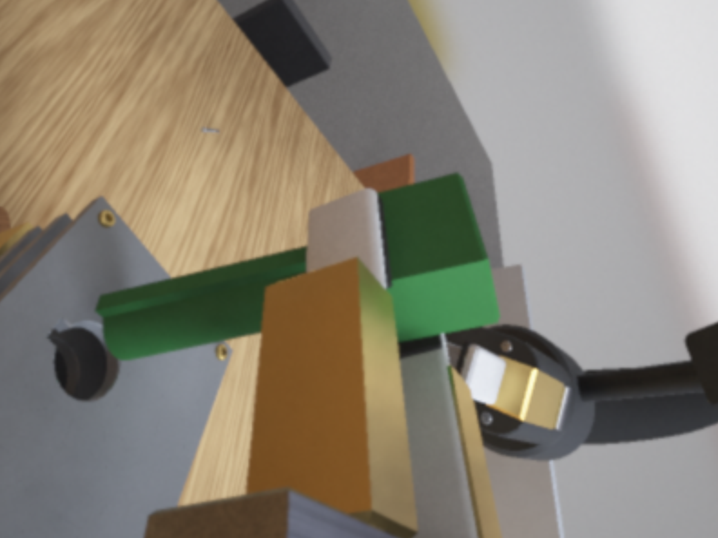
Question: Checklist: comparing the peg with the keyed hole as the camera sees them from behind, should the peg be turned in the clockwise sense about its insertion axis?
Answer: Yes
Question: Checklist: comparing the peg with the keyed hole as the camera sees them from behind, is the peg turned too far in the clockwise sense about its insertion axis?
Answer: No
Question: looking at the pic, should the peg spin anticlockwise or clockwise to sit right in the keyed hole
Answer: clockwise
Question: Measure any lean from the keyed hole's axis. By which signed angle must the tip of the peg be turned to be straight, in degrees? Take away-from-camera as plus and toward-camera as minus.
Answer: +8°
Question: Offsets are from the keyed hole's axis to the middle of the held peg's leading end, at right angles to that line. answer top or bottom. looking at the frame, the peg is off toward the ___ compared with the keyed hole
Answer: top
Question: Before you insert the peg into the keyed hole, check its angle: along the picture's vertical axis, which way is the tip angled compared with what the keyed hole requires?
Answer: Up
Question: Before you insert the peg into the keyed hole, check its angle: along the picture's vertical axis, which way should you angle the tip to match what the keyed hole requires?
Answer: Down
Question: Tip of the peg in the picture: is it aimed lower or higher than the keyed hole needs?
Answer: higher
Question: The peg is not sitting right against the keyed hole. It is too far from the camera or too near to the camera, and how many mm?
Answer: Too far from the camera, by 7.4 mm.
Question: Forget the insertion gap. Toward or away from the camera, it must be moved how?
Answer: Toward the camera
